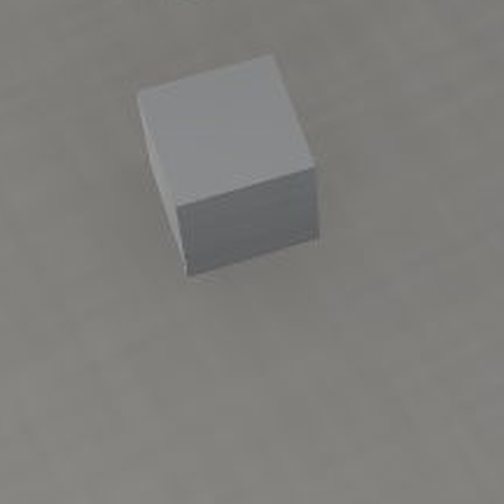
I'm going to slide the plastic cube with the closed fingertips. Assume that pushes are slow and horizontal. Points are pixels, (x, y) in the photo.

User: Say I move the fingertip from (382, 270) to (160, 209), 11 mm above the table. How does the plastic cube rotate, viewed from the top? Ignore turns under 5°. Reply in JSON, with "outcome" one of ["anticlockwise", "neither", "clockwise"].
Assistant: {"outcome": "clockwise"}
